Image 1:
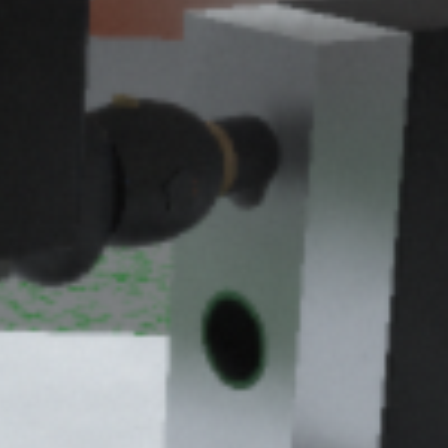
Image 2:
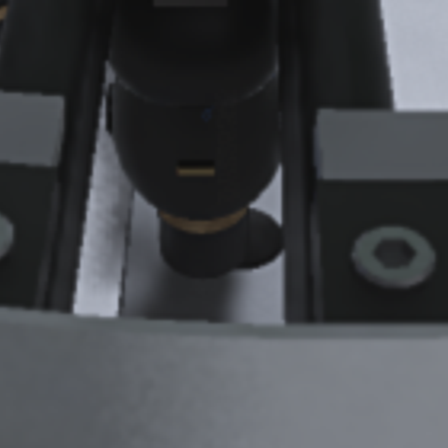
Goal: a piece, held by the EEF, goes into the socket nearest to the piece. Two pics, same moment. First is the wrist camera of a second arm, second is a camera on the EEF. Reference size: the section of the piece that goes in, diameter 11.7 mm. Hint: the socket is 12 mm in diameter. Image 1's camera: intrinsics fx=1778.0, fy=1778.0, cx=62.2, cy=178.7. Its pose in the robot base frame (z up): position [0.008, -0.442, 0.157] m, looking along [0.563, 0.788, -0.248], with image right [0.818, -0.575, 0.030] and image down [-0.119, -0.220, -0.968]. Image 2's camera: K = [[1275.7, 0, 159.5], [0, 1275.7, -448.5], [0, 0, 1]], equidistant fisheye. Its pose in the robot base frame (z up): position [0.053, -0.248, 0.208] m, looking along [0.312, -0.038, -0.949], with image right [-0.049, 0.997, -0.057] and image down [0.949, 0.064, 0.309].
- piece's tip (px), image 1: [253, 151]
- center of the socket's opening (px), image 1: [243, 171]
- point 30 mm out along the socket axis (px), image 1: [88, 195]
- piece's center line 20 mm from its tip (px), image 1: [158, 169]
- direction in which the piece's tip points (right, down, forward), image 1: [0.76, -0.14, 0.63]
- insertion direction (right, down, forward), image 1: [0.82, -0.12, 0.56]
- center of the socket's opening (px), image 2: [240, 237]
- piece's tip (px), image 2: [204, 248]
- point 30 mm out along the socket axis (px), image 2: [262, 79]
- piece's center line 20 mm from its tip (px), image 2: [200, 144]
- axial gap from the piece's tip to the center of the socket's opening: 3 mm
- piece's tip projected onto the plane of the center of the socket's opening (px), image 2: [202, 260]
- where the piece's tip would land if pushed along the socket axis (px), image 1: [266, 149]
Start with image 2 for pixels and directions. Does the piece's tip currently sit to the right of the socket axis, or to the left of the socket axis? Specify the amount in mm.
5 mm left
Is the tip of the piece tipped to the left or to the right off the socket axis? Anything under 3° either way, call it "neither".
right
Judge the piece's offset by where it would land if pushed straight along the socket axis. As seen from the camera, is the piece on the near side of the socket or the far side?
near
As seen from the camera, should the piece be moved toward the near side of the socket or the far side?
far
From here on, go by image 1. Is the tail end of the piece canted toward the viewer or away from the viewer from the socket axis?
toward
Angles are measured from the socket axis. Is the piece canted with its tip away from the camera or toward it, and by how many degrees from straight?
Tip away from the camera, 5°
